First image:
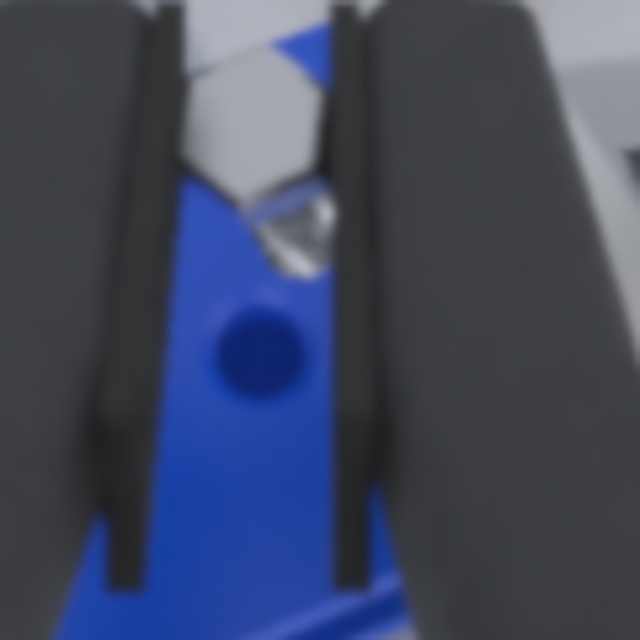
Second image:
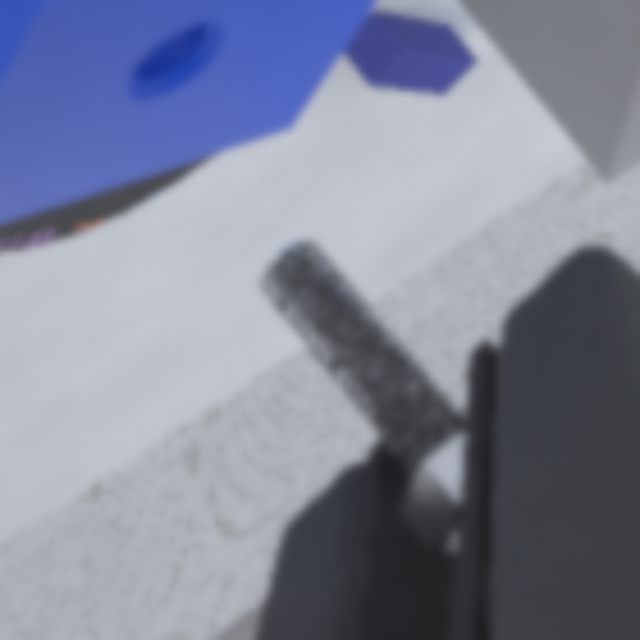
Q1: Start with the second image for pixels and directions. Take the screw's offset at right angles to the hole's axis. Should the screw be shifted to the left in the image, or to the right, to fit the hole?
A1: It should be shifted to the right.
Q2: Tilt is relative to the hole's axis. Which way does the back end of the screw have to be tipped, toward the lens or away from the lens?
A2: Away from the lens
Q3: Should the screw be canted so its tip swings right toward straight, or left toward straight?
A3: Right
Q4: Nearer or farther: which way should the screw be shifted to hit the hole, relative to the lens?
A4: Nearer
